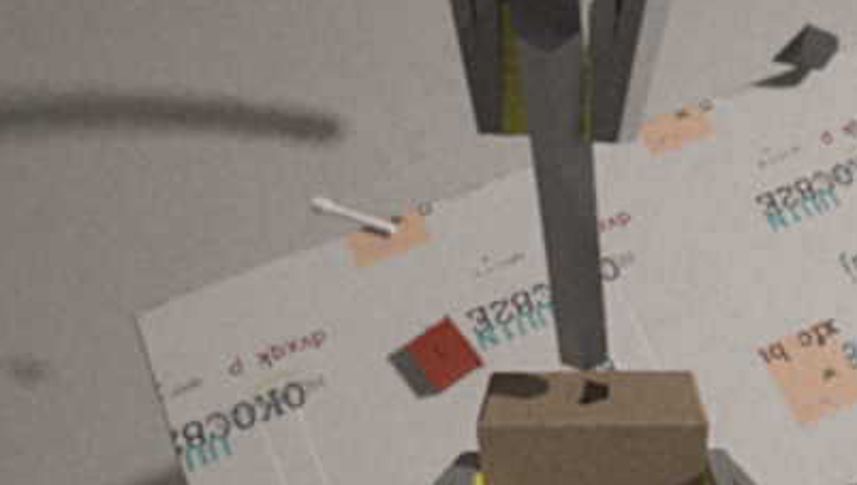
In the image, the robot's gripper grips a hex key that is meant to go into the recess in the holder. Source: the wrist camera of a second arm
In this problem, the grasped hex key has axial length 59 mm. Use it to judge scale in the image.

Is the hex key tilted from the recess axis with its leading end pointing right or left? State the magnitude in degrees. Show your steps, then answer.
Leading end at (584, 357)
50 mm back along its center line: (552, 41)
If it were straight, that would be at (580, 34)
The difference has a component of 27.1 px left
At about 7.4 px/mm, that's 27.1 / 7.4 = 3.7 mm
Its back end leans asin(3.7 / 50) = 4° that way, so its leading end points right
Answer: Right, 4°

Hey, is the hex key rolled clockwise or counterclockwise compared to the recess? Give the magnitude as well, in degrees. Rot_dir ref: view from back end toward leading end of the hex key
Clockwise, 2°

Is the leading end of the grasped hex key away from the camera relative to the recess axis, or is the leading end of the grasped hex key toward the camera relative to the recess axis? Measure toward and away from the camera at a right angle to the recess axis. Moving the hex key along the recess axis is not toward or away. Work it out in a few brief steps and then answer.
Leading end at (584, 357), recess at (585, 391)
Gap along the axis ≈ 8.0 mm
Pushed straight in, it lands at (585, 396)
Its miss has a component of 4.9 px toward the camera
Scale that way ≈ 2.64 px/mm
Offset = 4.9 / 2.64 = 1.9 mm
Answer: Toward

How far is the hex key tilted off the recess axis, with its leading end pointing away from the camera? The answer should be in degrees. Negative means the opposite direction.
+8
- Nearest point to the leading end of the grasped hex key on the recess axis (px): (584, 352)
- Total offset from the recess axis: 1.8 mm
